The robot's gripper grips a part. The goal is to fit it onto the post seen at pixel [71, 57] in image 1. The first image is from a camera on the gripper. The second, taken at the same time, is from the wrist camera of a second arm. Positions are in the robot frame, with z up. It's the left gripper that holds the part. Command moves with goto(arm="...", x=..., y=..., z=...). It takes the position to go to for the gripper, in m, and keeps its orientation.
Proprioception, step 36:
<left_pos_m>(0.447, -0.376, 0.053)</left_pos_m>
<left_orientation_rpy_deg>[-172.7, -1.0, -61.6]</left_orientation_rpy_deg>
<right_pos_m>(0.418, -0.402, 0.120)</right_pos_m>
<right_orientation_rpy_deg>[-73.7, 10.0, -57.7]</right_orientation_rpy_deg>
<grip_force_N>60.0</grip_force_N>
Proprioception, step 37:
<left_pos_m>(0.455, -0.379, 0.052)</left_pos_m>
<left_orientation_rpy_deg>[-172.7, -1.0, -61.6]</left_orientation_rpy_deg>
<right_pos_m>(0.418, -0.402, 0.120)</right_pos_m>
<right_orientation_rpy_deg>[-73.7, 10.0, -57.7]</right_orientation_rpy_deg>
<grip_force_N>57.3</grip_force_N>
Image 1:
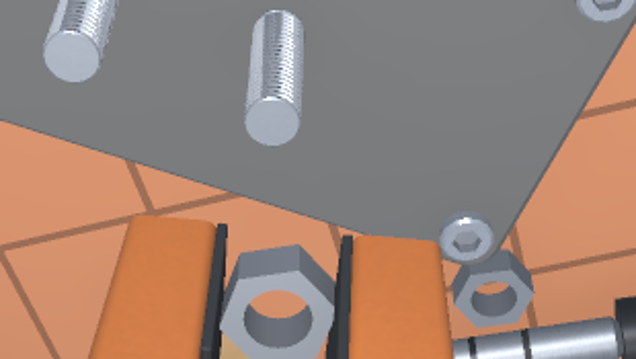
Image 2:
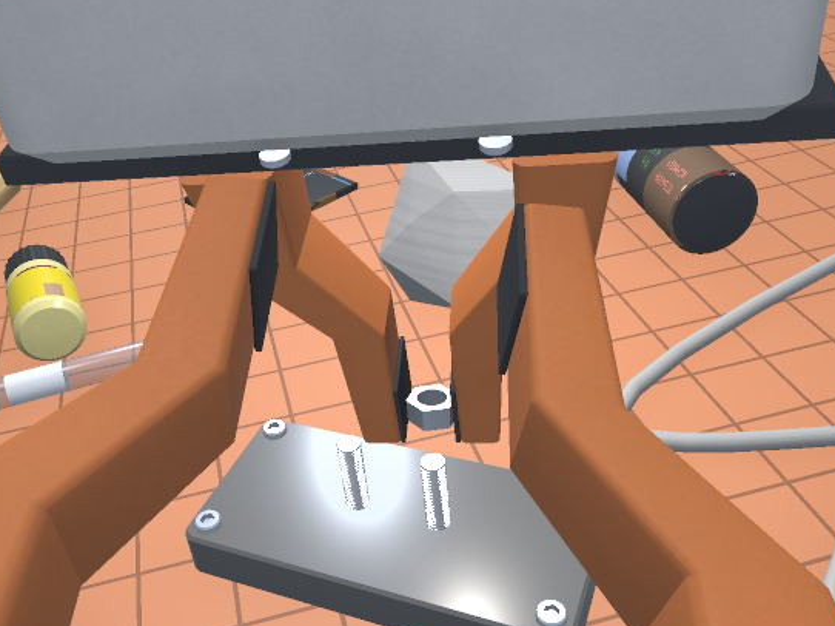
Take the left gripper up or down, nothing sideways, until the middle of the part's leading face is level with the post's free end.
goto(arm="left", x=0.455, y=-0.379, z=0.033)
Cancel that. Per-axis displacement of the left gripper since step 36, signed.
(0.008, -0.003, -0.001)
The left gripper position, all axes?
(0.455, -0.379, 0.052)
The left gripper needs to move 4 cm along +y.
goto(arm="left", x=0.455, y=-0.339, z=0.052)
